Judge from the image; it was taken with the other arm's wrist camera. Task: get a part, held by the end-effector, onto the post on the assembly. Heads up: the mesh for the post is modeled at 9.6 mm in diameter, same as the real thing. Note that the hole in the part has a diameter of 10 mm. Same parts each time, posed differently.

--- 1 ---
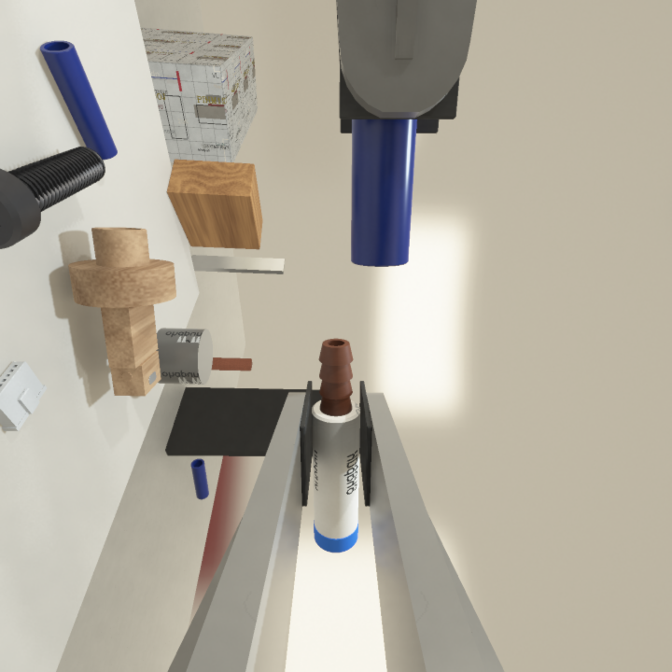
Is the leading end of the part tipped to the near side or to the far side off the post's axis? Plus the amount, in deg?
0.8 deg to the far side
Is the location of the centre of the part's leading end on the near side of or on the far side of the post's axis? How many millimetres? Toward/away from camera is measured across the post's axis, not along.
6.8 mm to the near side
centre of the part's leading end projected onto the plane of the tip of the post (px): x=376, y=352
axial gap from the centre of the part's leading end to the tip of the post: 23.1 mm

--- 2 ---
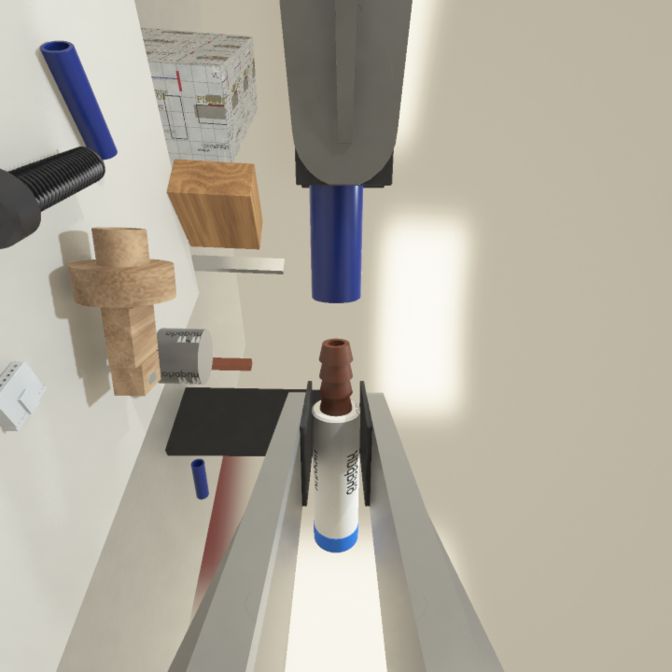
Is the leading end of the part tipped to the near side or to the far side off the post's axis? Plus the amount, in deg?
0.0 deg
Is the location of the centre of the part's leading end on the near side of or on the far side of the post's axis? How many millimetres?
4.2 mm to the far side
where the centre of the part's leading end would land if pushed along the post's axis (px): x=336, y=338
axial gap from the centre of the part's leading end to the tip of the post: 11.8 mm

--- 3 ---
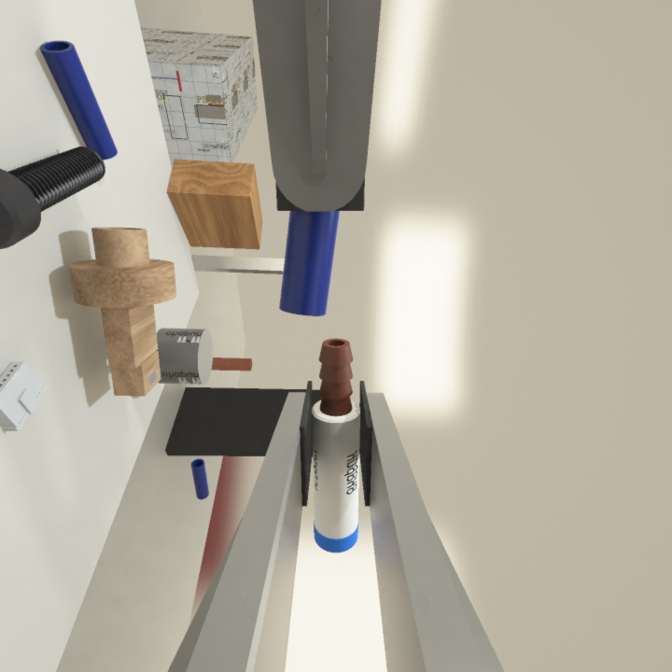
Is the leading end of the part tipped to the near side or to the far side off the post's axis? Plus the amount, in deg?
7.4 deg to the near side
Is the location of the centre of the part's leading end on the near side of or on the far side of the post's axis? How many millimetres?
8.2 mm to the far side
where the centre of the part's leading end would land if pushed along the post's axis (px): x=303, y=334
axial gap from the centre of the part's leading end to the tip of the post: 6.8 mm

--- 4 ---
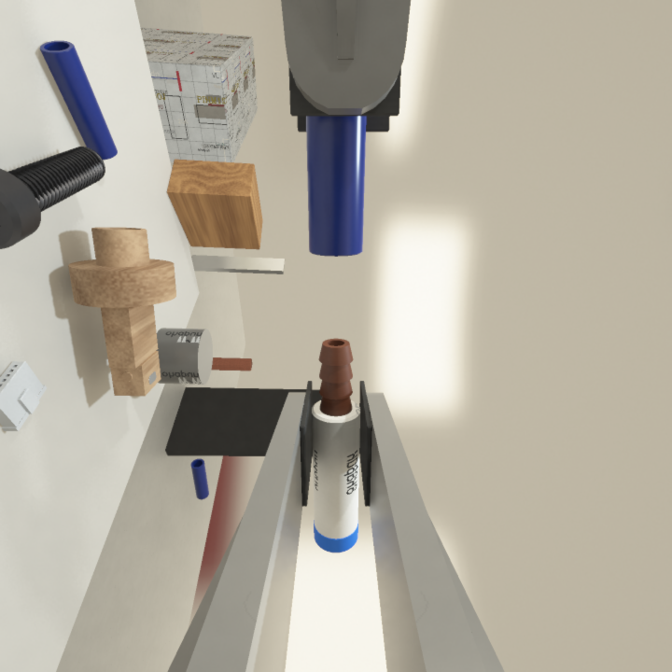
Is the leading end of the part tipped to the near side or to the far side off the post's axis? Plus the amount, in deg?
2.5 deg to the far side
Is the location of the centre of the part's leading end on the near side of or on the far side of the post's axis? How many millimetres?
0.0 mm
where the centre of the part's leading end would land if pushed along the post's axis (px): x=335, y=343
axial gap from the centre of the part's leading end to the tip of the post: 24.7 mm

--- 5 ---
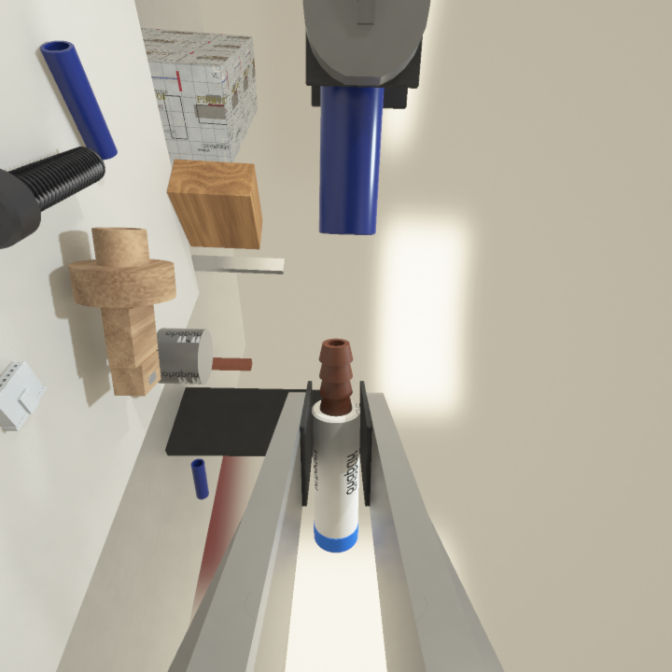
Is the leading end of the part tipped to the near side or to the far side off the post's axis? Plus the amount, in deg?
2.2 deg to the near side
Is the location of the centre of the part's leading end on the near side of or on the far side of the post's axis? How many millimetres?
4.8 mm to the near side
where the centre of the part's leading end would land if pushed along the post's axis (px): x=346, y=349
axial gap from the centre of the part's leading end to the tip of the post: 29.5 mm

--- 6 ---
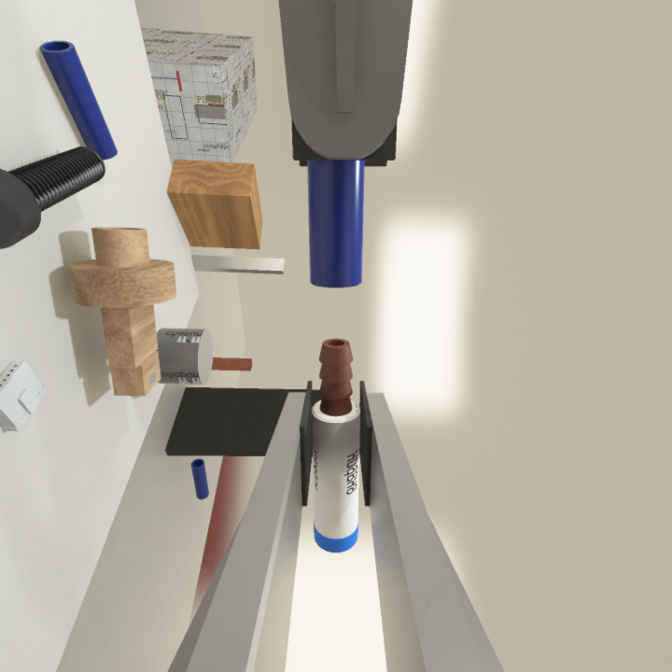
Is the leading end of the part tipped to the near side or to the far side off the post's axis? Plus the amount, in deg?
0.0 deg
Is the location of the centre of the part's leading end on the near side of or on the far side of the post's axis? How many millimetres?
0.0 mm
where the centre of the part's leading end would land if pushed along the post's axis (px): x=336, y=343
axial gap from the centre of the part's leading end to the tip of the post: 16.8 mm

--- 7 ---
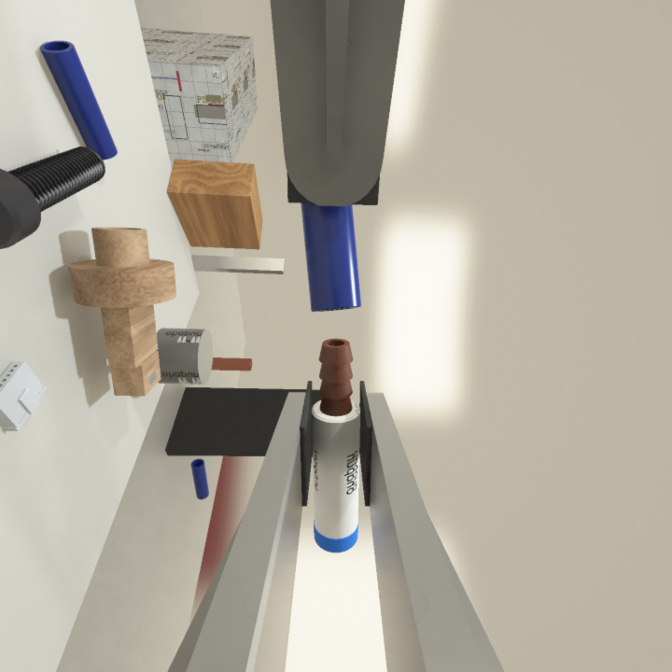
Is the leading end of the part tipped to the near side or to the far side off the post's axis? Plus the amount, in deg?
16.9 deg to the near side
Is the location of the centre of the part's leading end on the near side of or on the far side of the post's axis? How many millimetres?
0.1 mm to the far side
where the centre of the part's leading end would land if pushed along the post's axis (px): x=336, y=342
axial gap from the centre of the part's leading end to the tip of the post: 9.5 mm

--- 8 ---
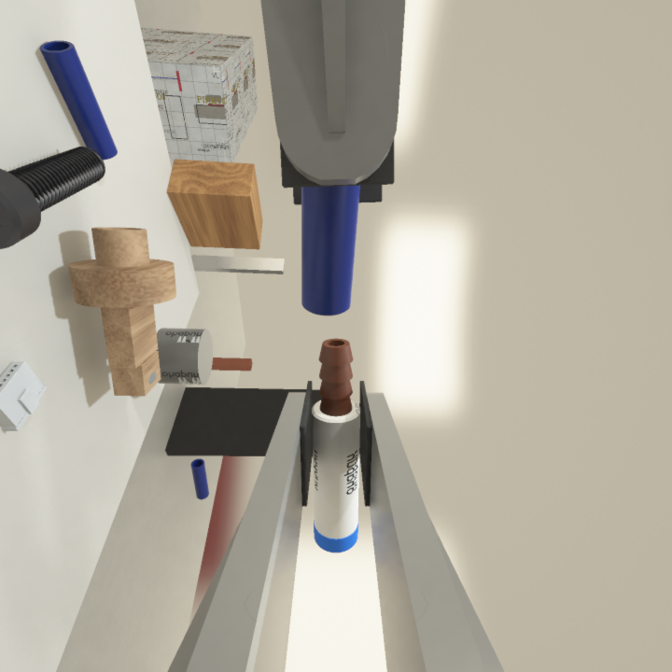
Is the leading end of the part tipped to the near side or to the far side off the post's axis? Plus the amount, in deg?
15.1 deg to the far side
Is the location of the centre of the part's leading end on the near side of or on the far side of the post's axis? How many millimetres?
4.2 mm to the far side
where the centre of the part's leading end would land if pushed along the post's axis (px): x=326, y=338
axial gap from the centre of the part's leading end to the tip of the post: 10.1 mm
